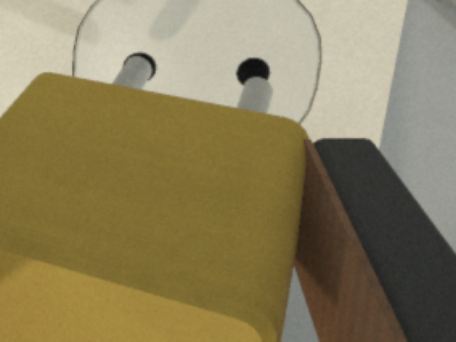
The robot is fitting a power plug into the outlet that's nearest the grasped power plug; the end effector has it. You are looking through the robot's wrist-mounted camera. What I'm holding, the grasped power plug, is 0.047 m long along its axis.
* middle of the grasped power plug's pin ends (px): (197, 77)
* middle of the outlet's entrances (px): (196, 70)
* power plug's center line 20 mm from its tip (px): (159, 156)
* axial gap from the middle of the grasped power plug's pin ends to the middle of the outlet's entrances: 7 mm
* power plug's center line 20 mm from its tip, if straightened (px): (214, 151)
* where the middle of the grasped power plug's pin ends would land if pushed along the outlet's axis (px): (192, 56)

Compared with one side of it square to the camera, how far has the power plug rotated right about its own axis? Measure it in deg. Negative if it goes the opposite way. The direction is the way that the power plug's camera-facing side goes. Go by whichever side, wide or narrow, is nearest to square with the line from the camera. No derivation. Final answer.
-20

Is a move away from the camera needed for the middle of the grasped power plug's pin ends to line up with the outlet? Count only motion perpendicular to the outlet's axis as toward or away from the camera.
yes

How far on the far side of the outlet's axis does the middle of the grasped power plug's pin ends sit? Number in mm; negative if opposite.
-3

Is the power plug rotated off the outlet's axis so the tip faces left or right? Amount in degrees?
21 deg right

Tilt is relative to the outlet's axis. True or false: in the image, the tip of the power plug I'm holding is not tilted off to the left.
True

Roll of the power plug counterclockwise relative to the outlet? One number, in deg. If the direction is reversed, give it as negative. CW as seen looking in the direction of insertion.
3

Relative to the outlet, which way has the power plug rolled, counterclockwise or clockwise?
counterclockwise
